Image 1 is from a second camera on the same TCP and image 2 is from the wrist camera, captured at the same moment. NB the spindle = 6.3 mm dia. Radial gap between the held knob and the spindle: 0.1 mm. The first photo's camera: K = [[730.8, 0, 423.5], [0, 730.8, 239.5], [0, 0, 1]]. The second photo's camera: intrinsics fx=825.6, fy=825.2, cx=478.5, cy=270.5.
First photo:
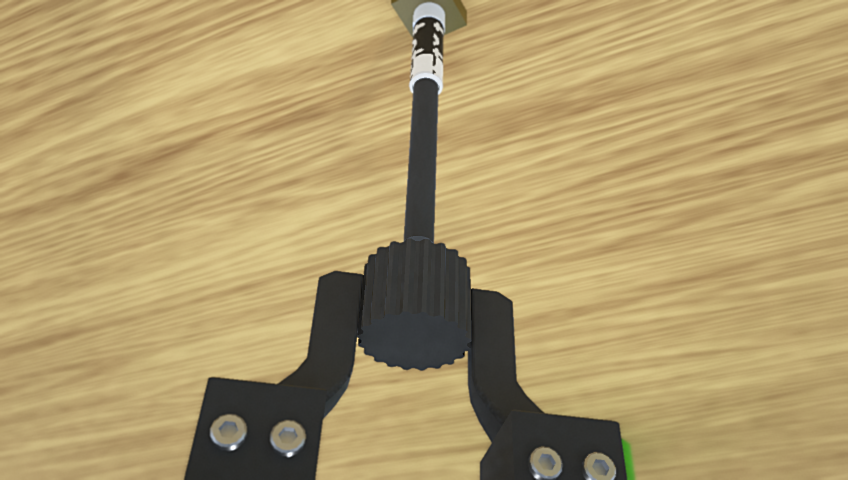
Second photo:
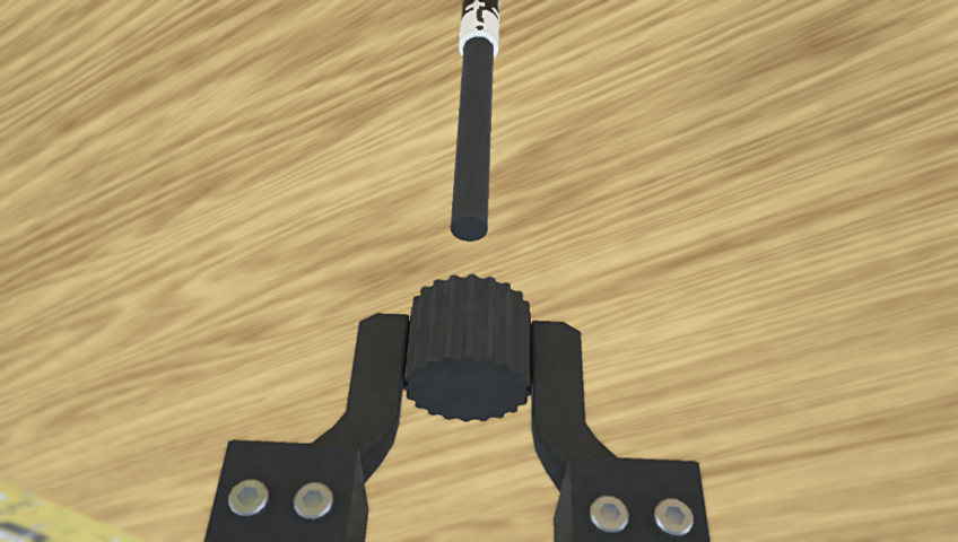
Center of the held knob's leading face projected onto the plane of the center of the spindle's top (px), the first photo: (419, 223)
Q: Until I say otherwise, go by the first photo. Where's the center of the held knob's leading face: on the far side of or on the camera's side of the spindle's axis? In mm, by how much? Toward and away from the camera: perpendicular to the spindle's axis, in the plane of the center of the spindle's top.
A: Camera's side, 7.0 mm
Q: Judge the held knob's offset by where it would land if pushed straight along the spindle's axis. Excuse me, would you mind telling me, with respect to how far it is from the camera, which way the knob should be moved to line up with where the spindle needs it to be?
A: Farther from the camera
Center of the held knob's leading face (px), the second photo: (470, 311)
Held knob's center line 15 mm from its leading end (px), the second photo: (467, 390)
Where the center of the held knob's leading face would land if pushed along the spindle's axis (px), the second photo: (473, 256)
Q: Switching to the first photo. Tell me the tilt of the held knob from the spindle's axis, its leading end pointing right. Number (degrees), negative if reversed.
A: 0
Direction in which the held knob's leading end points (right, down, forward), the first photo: [0.03, -0.78, 0.63]
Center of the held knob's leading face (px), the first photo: (417, 271)
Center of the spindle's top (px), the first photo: (418, 245)
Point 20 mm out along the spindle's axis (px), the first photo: (414, 330)
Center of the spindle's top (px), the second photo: (469, 229)
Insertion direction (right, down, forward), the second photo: [0.03, -0.78, 0.63]
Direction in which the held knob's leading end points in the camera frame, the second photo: [0.03, -0.78, 0.62]
